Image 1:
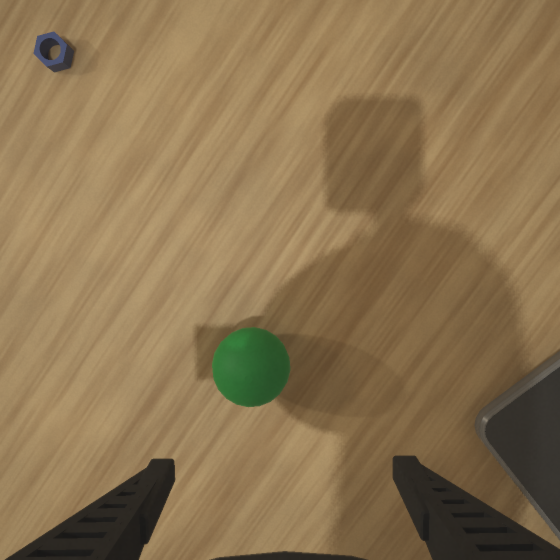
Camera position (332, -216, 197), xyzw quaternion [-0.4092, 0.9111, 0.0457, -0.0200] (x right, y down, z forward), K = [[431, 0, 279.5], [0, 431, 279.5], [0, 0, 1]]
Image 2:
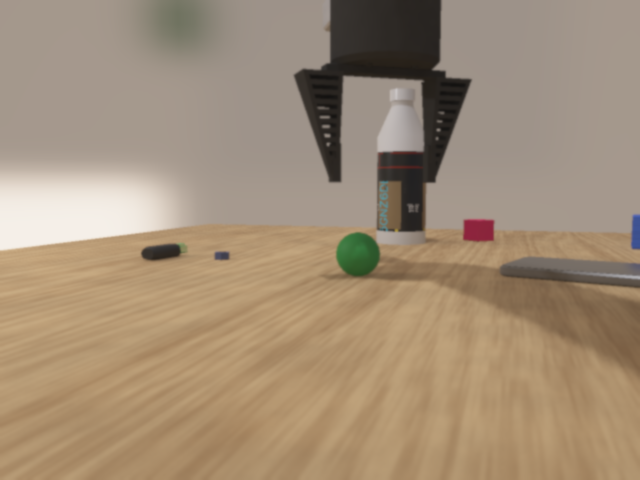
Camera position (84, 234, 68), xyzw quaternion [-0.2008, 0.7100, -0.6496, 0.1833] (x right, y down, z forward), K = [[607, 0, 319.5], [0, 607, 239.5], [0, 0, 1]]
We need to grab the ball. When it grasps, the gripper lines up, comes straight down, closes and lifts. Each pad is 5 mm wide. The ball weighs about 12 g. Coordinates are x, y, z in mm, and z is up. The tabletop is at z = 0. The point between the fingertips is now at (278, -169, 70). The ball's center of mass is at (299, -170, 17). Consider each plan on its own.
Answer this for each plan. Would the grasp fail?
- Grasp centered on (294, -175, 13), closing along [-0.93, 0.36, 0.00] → No
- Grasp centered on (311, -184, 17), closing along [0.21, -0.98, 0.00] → Yes
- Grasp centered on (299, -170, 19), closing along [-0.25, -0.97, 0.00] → No
